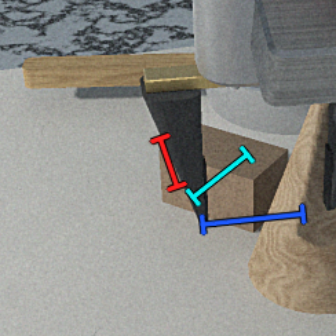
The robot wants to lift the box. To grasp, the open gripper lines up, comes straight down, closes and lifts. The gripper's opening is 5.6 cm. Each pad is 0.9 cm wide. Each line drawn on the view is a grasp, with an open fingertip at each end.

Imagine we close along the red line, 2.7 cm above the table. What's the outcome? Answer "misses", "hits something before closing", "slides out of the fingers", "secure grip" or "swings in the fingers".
slides out of the fingers
